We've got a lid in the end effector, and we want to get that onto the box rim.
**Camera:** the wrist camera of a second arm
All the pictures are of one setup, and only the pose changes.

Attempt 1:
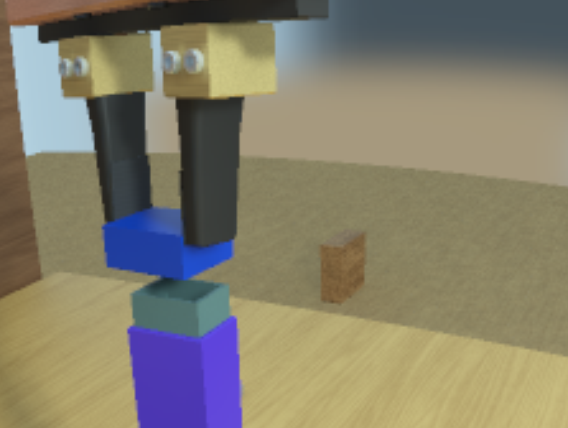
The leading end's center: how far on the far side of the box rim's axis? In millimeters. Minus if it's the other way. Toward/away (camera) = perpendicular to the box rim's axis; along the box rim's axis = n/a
2.0

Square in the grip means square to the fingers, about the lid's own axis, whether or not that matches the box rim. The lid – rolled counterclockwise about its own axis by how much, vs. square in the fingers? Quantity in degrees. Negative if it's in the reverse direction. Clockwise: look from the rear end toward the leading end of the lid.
14

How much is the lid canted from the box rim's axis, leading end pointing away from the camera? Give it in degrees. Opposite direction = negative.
0

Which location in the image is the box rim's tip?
(179, 288)

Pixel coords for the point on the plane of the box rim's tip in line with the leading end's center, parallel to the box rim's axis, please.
(172, 287)

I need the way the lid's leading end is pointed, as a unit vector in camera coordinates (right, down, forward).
[0.07, 0.89, 0.46]

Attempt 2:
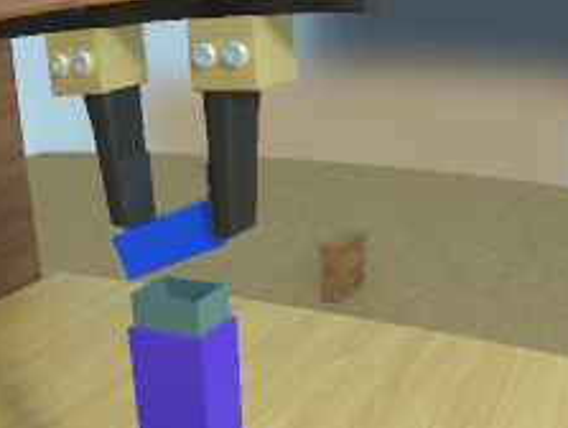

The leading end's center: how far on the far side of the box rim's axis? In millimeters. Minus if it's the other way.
-0.6

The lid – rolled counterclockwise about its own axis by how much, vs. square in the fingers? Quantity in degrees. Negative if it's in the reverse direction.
24

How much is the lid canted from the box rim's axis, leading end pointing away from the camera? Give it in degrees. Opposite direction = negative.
-10

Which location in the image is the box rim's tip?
(179, 288)

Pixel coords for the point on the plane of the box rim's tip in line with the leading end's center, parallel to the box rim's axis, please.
(187, 288)

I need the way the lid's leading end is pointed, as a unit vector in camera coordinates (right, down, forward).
[0.37, 0.88, 0.28]

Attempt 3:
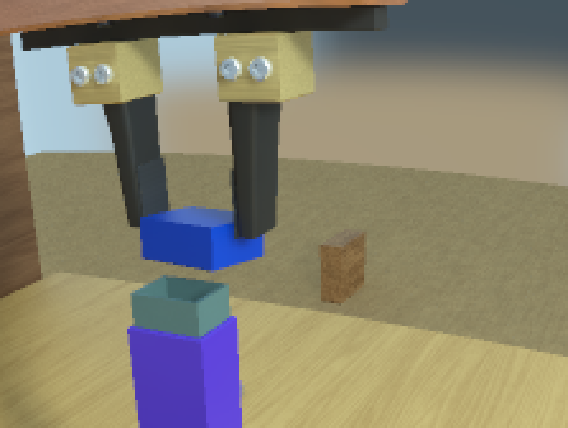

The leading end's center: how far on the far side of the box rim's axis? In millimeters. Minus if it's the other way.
11.0

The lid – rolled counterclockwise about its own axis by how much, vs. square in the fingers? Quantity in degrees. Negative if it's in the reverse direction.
-10

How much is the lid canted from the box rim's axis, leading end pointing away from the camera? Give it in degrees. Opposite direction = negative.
-4

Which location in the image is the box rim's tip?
(179, 288)

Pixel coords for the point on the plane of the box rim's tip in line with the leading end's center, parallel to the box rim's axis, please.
(203, 274)

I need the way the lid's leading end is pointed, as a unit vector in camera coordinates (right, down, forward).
[0.03, 0.92, 0.40]

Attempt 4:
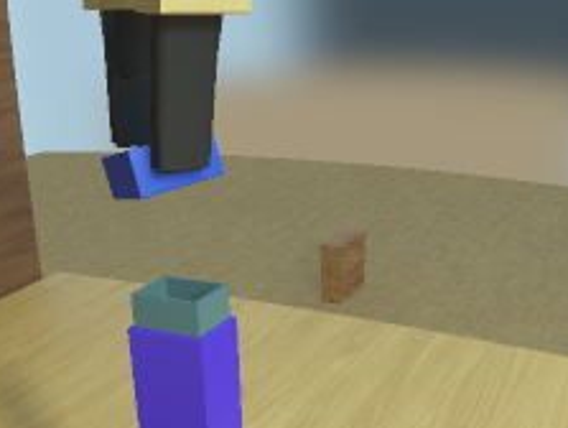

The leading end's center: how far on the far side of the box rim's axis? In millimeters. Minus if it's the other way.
-4.5

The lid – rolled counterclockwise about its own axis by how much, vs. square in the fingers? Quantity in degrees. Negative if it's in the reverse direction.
1

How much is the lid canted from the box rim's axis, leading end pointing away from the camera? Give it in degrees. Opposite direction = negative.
-8

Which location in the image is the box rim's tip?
(179, 288)

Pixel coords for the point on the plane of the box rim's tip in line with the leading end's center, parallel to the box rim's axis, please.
(175, 294)

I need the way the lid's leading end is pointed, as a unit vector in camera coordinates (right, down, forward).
[0.27, 0.91, 0.33]

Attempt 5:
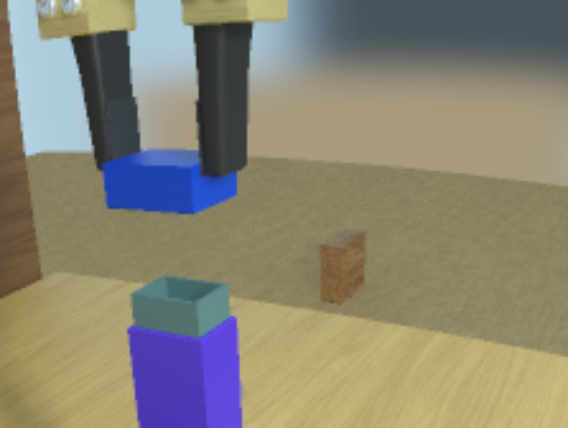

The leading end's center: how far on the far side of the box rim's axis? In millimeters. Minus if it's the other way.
0.0

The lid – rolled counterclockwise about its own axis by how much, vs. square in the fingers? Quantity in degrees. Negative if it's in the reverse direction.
0

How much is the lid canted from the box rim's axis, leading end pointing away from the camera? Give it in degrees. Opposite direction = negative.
0

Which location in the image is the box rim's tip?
(179, 288)

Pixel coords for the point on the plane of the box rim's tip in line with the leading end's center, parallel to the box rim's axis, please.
(179, 288)

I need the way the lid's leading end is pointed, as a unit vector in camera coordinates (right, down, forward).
[0.07, 0.89, 0.46]

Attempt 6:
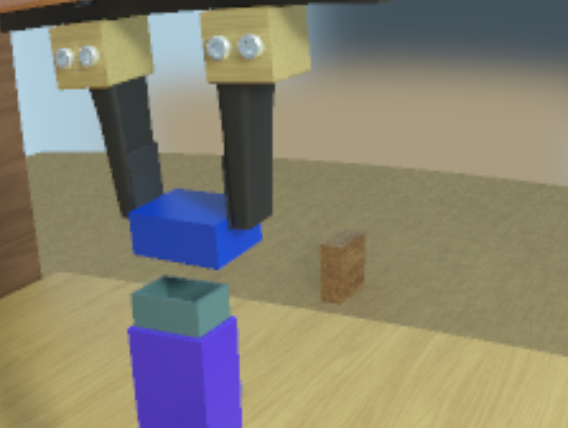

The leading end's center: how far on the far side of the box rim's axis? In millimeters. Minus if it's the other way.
-0.8

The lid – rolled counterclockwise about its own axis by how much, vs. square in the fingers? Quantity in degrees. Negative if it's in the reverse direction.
-2

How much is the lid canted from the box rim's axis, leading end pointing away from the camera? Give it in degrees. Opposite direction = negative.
5

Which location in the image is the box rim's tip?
(179, 288)

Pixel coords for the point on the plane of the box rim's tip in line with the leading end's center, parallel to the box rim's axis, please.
(201, 288)

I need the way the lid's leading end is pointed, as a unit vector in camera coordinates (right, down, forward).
[0.09, 0.84, 0.54]

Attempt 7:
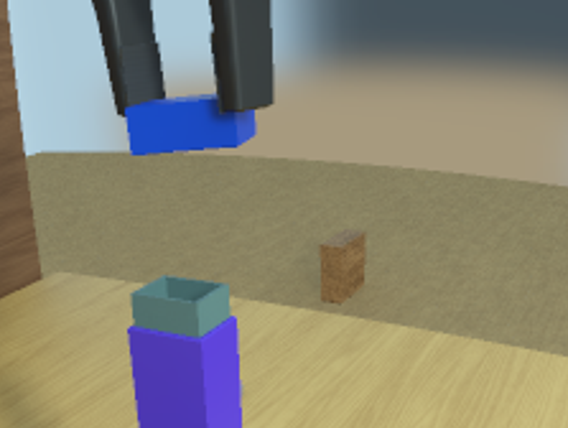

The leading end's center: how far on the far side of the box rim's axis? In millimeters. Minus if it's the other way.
-4.7

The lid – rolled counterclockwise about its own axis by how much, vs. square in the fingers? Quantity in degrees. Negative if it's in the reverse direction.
32

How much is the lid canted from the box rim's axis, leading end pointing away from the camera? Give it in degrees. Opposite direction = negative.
-2

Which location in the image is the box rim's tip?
(179, 288)

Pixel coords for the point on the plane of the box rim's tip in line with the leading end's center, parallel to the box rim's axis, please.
(206, 292)

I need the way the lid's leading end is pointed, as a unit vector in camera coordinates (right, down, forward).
[0.12, 0.90, 0.42]

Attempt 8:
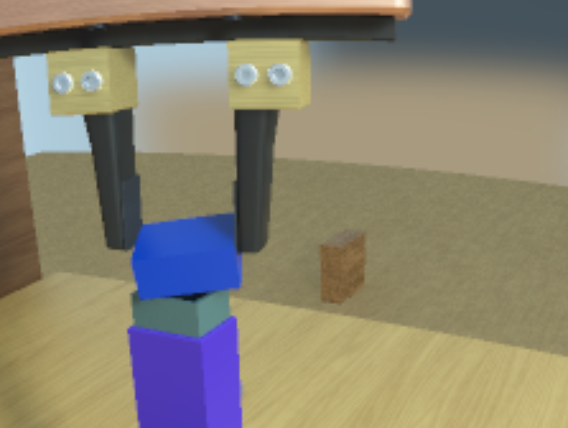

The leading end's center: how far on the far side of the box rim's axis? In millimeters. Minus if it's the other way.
1.4

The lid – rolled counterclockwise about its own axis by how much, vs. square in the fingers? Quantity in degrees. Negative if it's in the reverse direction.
11

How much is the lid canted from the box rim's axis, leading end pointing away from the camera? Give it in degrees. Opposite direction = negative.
10

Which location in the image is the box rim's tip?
(179, 288)

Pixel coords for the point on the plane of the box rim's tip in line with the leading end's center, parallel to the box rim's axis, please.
(194, 285)

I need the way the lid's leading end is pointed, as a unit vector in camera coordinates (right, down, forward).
[0.18, 0.78, 0.60]
